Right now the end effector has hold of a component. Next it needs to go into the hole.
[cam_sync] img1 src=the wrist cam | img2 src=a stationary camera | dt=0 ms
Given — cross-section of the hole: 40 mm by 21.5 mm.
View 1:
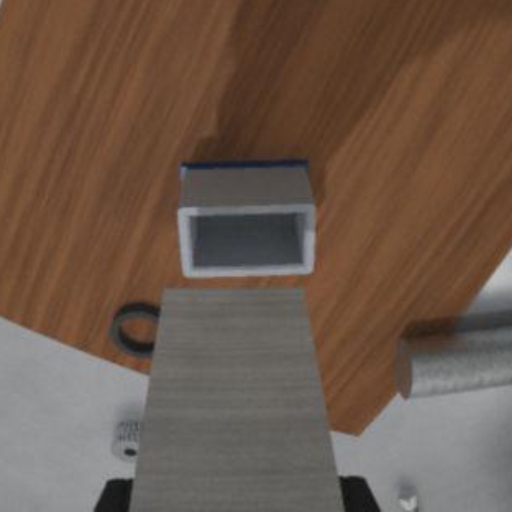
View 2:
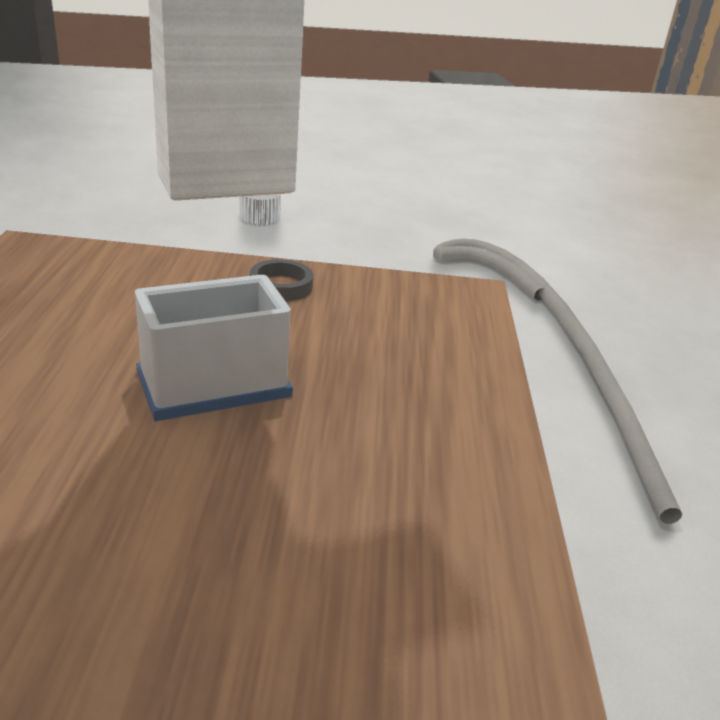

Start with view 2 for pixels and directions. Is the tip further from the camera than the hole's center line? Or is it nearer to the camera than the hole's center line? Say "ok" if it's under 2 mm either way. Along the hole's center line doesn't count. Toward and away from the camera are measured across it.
ok
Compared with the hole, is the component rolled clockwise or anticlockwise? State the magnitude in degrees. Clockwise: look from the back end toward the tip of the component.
1 degree clockwise
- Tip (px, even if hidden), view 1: (233, 313)
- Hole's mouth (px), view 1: (247, 242)
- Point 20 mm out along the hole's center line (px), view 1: (249, 275)
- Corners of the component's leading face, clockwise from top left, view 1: (169, 288), (298, 287), (295, 336), (173, 337)
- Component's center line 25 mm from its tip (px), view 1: (234, 373)
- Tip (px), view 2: (226, 186)
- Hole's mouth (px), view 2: (212, 300)
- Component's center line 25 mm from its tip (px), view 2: (226, 106)
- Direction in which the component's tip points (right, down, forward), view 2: [-0.09, 0.83, 0.55]
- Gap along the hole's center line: 40 mm
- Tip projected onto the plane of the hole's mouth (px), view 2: (227, 299)
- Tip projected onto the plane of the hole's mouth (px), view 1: (233, 241)
